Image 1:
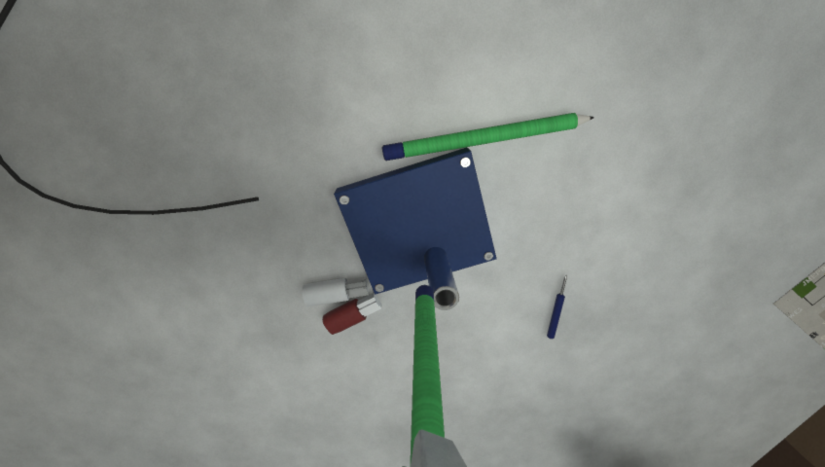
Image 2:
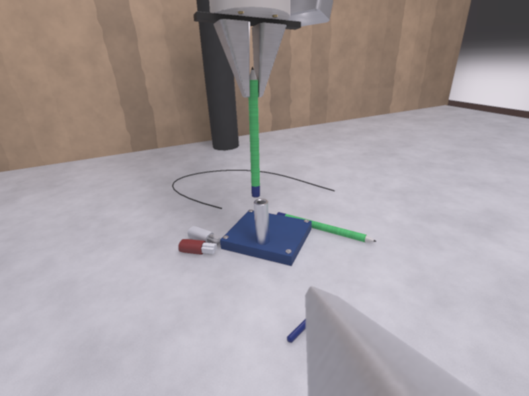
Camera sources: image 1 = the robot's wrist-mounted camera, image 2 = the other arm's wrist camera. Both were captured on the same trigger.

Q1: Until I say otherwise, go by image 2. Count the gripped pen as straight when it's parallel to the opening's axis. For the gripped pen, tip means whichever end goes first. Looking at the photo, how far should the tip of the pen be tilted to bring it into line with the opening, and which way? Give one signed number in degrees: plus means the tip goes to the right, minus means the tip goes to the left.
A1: 2°
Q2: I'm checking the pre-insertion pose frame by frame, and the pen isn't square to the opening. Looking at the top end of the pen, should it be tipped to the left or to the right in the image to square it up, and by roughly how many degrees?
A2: To the left, about 2°
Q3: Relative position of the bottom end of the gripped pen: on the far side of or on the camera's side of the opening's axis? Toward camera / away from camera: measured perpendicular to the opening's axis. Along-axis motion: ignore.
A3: far side
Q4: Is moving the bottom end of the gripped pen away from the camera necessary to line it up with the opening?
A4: no
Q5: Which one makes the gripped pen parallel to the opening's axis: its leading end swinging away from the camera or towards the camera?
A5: away
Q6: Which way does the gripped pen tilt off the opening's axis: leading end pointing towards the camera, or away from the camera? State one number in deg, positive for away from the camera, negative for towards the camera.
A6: -8
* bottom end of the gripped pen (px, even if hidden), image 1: (424, 292)
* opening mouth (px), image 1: (445, 298)
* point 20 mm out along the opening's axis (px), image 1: (450, 320)
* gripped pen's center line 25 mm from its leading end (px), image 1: (425, 314)
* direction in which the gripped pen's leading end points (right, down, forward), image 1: [0.02, -0.28, 0.96]
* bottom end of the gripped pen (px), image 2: (255, 196)
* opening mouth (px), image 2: (260, 201)
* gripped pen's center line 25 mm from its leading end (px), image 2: (255, 175)
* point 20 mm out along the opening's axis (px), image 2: (260, 185)
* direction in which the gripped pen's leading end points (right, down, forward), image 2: [0.02, 0.95, 0.32]
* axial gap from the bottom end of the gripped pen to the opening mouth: 0.7 mm
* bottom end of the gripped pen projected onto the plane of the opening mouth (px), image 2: (255, 197)
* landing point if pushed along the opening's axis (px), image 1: (424, 291)
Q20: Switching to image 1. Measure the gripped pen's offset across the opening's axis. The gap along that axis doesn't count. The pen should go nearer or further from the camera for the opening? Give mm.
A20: Further, 7.4 mm.
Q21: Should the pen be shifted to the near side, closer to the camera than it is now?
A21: No
